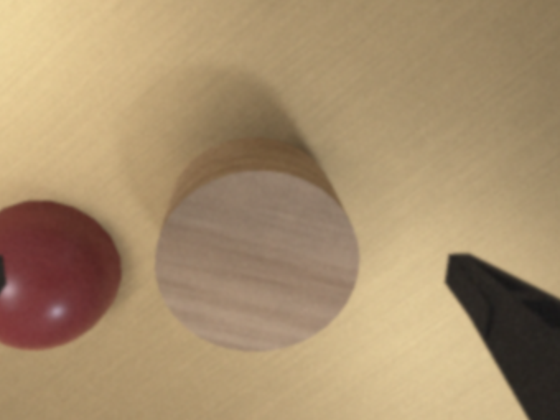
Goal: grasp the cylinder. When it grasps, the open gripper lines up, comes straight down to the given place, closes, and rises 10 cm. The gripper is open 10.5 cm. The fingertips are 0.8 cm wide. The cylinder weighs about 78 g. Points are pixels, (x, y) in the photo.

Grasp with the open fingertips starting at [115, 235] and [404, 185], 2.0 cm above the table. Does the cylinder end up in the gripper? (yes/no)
yes
